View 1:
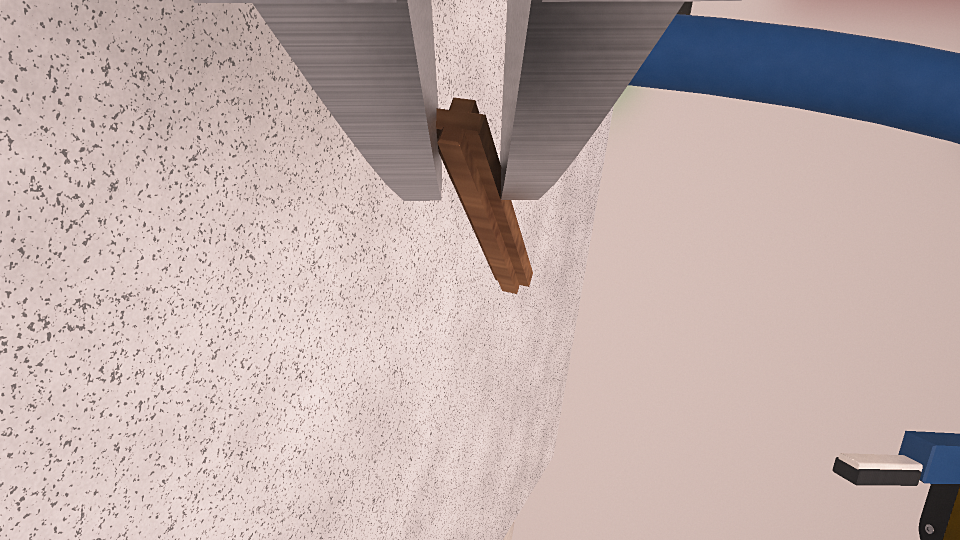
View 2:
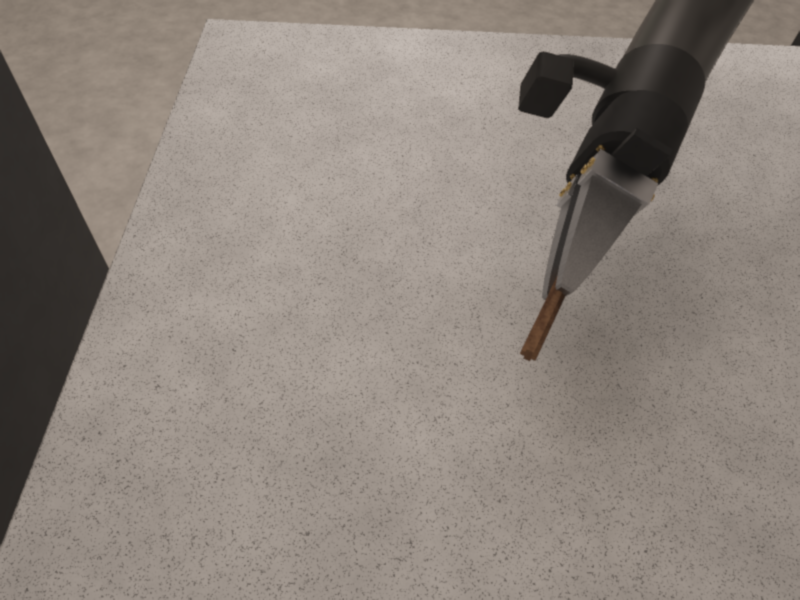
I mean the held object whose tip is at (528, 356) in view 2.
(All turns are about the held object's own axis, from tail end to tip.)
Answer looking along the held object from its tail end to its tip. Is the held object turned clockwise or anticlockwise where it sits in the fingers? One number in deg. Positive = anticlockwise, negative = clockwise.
-17
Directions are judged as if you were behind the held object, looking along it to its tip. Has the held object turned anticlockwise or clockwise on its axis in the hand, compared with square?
Clockwise
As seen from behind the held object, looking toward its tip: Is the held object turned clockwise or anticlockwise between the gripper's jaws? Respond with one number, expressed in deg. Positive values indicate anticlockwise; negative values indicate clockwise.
-17
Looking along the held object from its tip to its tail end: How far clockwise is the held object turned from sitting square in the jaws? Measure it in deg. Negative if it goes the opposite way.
-17
